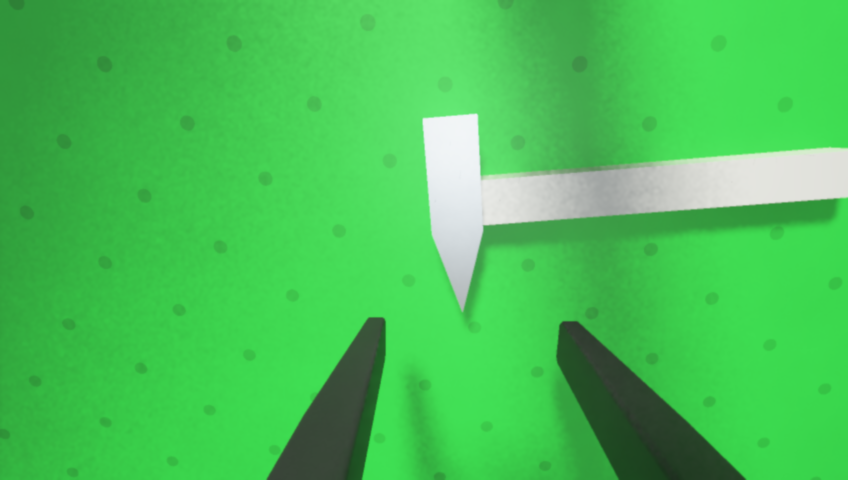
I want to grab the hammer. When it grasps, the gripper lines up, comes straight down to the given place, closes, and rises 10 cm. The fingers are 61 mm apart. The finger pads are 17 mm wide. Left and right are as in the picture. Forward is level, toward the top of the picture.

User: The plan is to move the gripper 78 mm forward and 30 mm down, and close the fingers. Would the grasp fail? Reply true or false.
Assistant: false

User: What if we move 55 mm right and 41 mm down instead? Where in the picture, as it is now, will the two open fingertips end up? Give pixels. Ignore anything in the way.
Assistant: (519, 295) and (657, 297)

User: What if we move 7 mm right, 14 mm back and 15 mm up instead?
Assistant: (403, 396) and (589, 400)

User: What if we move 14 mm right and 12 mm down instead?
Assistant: (425, 322) and (585, 325)

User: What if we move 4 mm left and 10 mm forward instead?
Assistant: (374, 312) and (548, 315)
